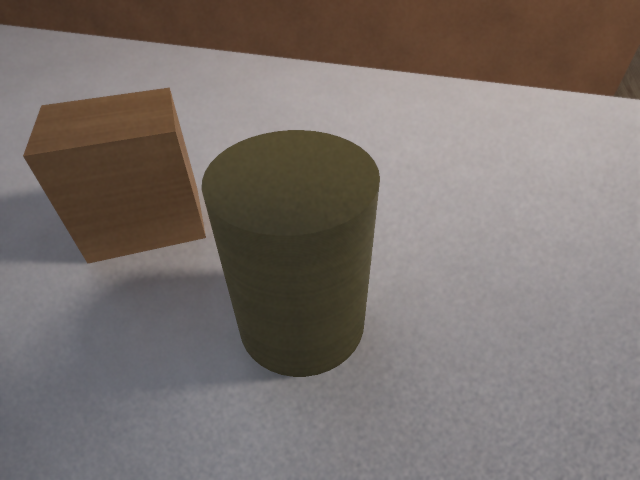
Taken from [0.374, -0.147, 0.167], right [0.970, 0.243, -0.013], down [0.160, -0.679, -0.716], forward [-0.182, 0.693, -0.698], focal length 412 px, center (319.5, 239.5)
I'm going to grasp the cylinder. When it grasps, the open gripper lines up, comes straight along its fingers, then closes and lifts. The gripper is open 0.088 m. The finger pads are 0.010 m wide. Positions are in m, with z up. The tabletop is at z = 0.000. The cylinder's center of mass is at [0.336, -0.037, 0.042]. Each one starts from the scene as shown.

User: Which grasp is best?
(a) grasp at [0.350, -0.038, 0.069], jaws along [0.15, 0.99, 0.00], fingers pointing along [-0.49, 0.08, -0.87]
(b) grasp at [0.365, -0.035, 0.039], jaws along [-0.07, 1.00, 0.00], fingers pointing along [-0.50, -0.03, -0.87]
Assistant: (a)

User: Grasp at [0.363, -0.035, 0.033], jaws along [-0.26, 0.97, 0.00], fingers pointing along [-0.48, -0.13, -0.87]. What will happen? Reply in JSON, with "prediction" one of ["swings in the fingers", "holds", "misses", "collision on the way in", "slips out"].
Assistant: {"prediction": "slips out"}

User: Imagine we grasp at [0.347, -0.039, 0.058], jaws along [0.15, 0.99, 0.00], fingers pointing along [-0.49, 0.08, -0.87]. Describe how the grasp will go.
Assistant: It's held firmly, and lifts cleanly.

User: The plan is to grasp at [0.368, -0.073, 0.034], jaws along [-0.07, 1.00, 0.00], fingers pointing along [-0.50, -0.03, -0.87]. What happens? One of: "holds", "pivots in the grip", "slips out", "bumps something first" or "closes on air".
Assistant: bumps something first

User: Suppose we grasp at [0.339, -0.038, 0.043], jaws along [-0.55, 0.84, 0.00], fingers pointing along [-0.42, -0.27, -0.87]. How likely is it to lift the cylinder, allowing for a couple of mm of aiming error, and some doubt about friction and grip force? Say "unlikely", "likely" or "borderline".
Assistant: likely

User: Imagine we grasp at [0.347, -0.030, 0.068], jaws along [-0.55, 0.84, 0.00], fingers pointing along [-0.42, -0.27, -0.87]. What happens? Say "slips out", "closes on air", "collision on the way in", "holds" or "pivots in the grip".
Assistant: holds

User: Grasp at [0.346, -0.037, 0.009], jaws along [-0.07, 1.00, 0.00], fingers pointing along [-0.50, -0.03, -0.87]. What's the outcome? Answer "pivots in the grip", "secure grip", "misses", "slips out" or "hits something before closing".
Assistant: secure grip

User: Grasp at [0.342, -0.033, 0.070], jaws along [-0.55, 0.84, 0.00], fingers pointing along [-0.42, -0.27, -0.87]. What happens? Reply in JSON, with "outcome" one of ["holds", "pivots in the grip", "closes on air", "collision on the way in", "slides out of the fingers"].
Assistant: {"outcome": "holds"}
